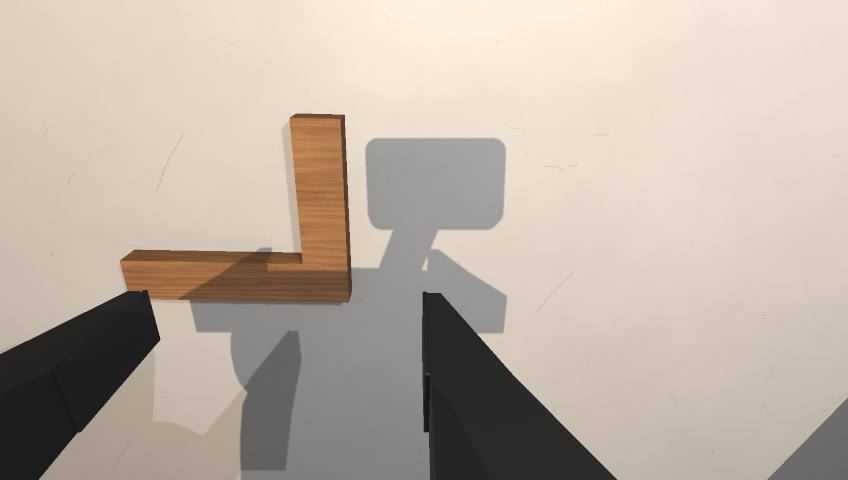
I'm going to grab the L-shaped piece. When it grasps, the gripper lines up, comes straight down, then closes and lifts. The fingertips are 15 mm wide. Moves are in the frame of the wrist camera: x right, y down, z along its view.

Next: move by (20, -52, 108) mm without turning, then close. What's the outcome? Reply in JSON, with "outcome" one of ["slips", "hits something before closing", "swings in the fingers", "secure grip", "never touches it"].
{"outcome": "hits something before closing"}
